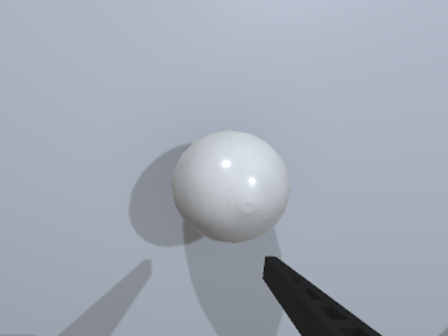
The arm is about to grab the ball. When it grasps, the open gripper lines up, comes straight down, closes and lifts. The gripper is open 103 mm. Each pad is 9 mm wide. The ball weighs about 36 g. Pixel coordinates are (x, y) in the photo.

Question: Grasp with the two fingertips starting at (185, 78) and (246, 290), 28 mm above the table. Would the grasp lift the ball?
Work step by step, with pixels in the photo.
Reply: Way in: clear.
The fingers overlap it by 21 mm from their tips.
Width at the pads: 47 mm
Once gripped, the pads press on it about 15° from head-on.
Weight: about 36 g
Center of mass: (228, 186), 5 mm horizontally from the middle of where it's gripped
The pads can hold that.
Answer: Yes
